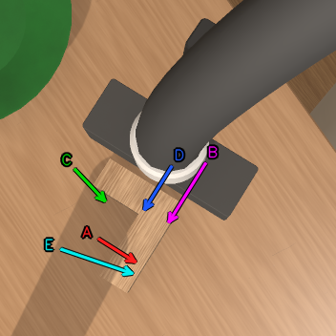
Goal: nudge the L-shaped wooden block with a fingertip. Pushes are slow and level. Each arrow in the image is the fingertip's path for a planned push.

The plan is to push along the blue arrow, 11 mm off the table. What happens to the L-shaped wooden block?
It slides along with almost no turn.
